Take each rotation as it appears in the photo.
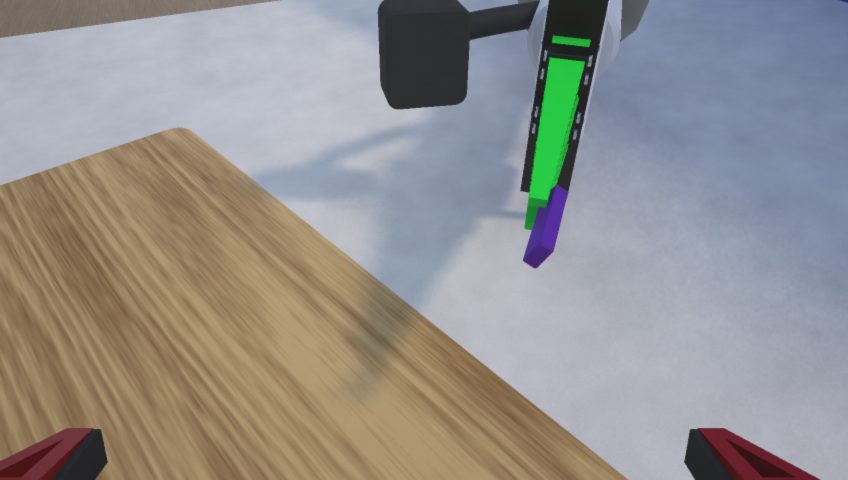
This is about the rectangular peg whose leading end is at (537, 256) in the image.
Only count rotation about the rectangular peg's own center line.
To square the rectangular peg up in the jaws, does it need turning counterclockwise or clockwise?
Counterclockwise
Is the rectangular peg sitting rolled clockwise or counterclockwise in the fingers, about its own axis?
Clockwise
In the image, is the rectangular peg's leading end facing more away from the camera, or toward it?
Toward
